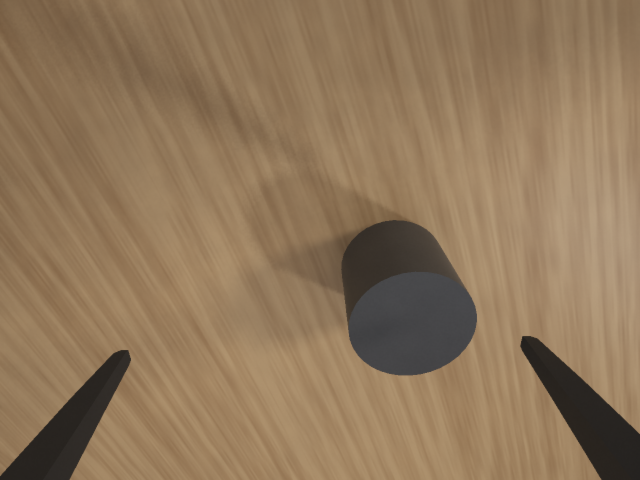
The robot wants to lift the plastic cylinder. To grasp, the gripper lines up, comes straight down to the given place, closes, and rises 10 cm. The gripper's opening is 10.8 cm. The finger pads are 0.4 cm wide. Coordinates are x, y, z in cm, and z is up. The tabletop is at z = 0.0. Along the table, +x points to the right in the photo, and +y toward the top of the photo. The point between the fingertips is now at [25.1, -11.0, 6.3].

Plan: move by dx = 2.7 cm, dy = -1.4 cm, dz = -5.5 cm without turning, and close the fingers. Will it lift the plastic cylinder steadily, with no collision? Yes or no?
Yes

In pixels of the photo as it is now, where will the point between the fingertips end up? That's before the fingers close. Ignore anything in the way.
[387, 284]
